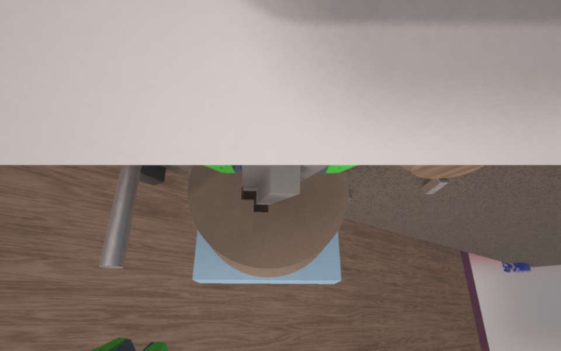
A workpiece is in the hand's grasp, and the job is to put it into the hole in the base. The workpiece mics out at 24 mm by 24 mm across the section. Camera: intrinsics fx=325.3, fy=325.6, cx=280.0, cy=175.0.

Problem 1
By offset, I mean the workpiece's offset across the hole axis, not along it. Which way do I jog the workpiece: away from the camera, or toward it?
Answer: toward
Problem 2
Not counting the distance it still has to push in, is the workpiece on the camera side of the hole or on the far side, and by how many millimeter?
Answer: On the far side, 1.3 mm.
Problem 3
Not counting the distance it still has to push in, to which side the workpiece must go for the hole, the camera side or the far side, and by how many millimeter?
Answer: To the camera side, 1.3 mm.
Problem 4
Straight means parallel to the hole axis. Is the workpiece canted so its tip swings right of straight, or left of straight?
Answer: Left
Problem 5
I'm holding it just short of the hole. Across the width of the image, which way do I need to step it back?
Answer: To the left.
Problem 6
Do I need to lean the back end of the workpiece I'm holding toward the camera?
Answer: No.
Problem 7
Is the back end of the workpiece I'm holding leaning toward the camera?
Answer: Yes.
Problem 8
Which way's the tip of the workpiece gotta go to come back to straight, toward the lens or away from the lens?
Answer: Toward
